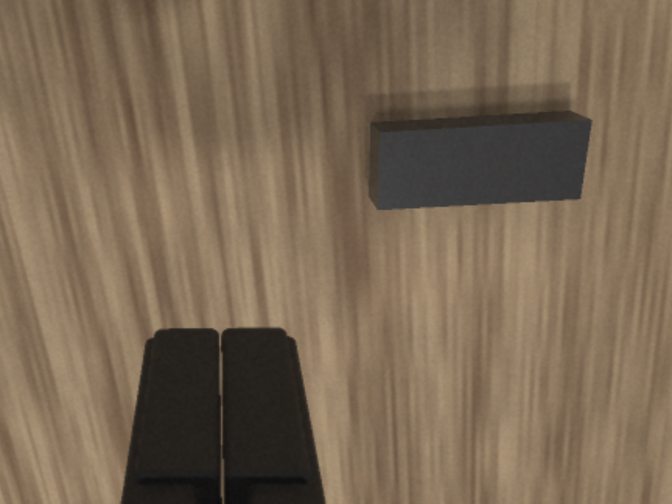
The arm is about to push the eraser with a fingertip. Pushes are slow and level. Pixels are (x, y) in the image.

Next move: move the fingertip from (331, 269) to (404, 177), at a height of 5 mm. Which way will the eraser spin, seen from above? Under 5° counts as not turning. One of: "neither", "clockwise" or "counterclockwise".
clockwise
